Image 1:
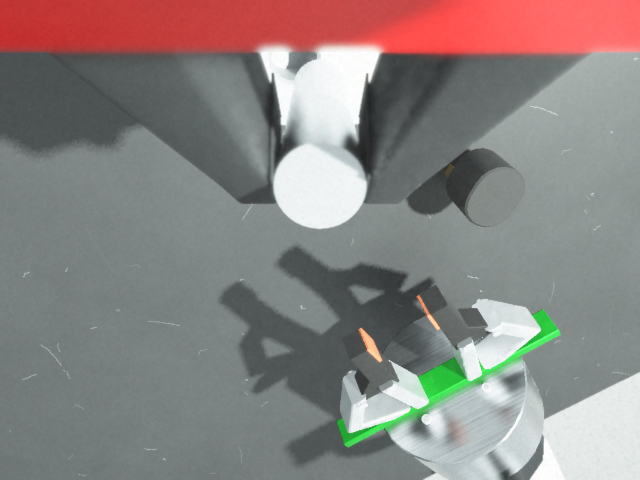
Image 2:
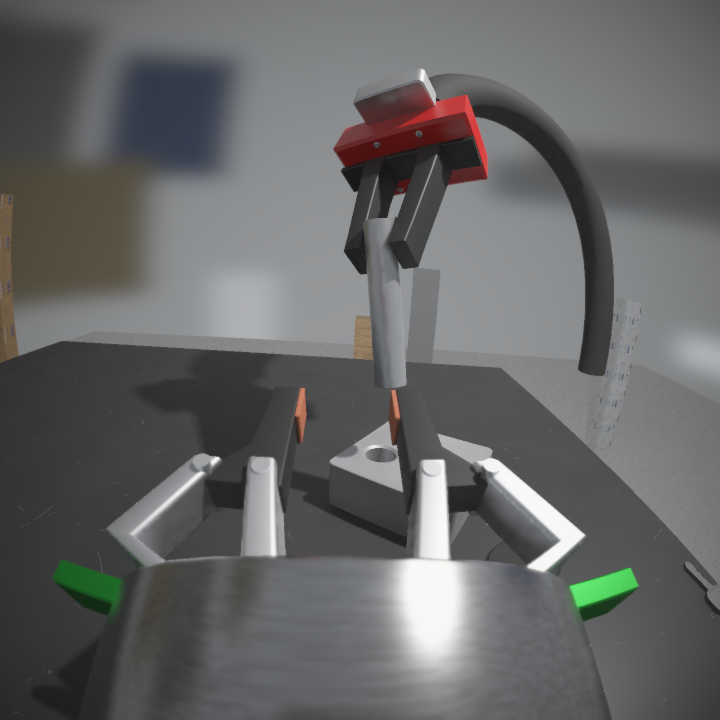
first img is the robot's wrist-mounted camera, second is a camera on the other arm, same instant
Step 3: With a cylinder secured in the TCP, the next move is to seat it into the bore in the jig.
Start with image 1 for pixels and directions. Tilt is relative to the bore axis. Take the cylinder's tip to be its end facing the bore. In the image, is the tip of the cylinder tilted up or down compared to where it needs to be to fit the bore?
down

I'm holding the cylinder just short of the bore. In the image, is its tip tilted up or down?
Down

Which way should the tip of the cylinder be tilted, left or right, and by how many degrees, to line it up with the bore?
Left, 11 degrees

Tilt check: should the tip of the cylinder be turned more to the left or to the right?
left

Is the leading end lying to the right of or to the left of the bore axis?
Right

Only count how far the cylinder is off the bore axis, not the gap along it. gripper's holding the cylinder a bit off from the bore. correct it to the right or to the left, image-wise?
to the left
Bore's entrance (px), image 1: (294, 58)
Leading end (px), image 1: (319, 86)
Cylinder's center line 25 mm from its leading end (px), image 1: (319, 103)
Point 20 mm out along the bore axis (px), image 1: (302, 70)
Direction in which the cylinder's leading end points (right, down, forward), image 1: [0.00, -0.46, 0.89]
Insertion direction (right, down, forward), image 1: [-0.18, -0.51, 0.84]
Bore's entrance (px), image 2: (380, 453)
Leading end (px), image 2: (390, 384)
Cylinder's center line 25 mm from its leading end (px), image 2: (388, 342)
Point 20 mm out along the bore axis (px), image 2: (383, 425)
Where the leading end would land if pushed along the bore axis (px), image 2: (384, 453)
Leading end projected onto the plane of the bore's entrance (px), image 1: (300, 56)

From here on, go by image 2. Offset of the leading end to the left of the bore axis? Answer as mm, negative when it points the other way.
-2.3

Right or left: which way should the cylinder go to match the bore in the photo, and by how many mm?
Left, 2.3 mm
